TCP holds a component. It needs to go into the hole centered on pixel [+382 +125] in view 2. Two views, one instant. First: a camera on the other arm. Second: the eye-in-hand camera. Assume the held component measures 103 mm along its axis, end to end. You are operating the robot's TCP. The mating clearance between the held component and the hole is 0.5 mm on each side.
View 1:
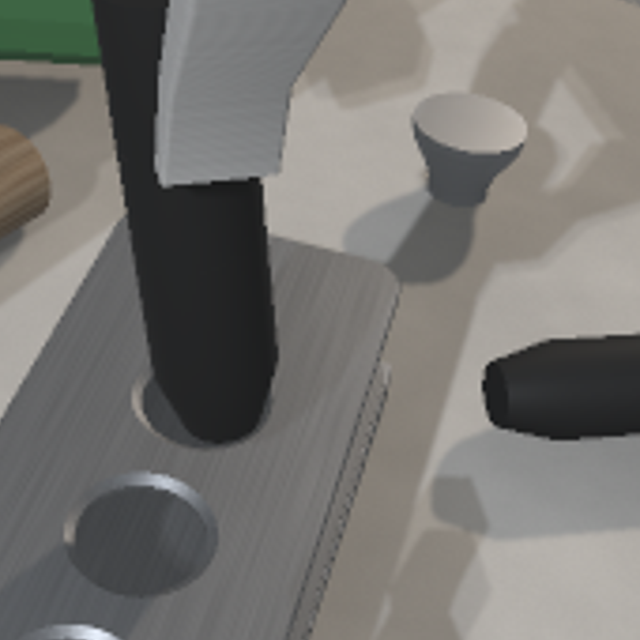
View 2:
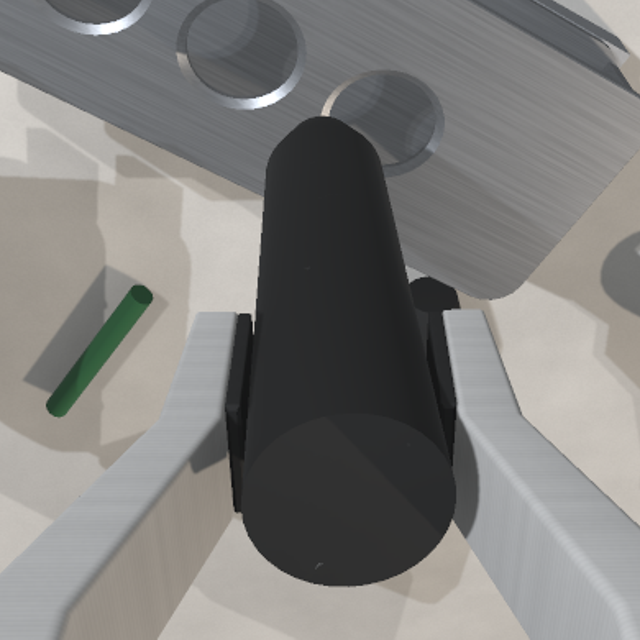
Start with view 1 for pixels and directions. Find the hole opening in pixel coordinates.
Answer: (202, 397)

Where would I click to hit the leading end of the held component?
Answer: (221, 413)

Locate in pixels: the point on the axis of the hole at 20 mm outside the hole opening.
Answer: (207, 329)

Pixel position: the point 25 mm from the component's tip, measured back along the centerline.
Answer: (210, 322)

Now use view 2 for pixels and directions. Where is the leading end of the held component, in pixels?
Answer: (322, 149)

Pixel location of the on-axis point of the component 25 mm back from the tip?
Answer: (325, 198)

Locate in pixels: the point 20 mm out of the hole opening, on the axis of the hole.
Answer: (386, 171)

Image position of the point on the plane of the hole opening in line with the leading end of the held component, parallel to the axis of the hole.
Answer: (322, 126)

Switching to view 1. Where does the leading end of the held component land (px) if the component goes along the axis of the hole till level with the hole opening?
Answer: (218, 447)

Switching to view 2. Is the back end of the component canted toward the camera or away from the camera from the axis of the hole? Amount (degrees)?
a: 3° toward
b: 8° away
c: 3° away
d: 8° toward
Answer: d

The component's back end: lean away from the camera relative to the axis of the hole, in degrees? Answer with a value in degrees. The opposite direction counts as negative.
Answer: -8
